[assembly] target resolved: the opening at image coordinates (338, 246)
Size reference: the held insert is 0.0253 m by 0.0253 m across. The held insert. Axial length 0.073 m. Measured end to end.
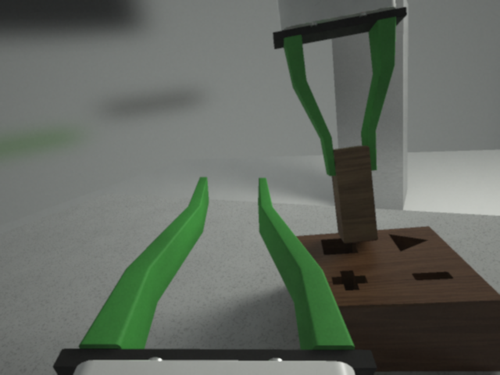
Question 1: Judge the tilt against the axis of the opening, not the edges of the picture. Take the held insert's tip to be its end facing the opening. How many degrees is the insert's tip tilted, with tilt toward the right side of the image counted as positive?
2.8°
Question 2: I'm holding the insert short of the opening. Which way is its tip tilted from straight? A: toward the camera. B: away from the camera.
A
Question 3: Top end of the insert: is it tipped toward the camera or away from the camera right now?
away
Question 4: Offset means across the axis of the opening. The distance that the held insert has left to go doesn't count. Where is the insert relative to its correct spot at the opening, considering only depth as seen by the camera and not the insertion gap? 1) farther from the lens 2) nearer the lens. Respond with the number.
1
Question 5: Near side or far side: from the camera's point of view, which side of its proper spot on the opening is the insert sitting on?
Far side
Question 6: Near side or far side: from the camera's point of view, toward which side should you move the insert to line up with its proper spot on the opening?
Near side
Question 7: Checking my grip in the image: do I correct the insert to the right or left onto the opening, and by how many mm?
Left, 15 mm
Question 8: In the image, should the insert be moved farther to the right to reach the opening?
No
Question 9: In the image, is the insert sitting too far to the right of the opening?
Yes
